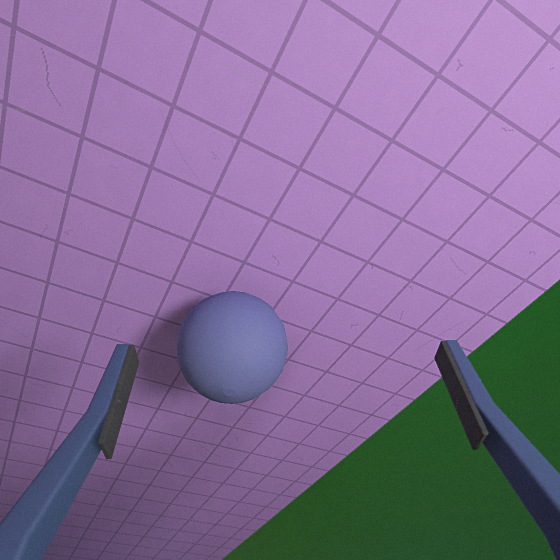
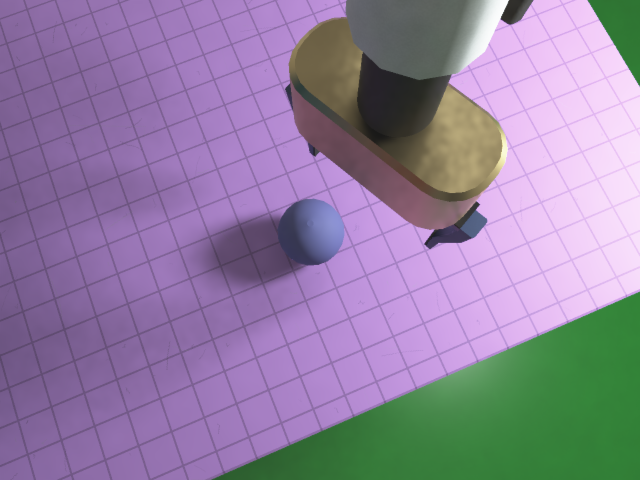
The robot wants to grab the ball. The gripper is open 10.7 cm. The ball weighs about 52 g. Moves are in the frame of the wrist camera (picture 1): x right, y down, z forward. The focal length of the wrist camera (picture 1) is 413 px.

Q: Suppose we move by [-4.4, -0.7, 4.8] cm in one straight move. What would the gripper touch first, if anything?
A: Nothing
